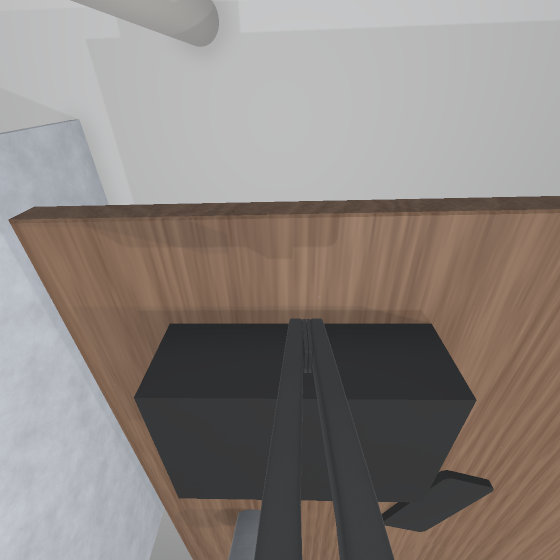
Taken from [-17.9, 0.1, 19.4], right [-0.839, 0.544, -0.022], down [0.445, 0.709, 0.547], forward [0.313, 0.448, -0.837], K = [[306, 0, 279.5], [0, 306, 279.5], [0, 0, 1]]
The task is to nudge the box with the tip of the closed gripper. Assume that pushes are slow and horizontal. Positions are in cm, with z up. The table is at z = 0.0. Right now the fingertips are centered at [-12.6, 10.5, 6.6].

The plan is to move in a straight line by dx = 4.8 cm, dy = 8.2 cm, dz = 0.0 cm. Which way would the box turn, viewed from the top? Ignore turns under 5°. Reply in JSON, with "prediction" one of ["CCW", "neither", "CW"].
{"prediction": "neither"}

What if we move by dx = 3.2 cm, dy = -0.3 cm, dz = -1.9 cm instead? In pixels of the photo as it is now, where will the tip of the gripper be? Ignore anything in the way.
[258, 325]

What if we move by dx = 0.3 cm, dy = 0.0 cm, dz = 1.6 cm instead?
[301, 353]
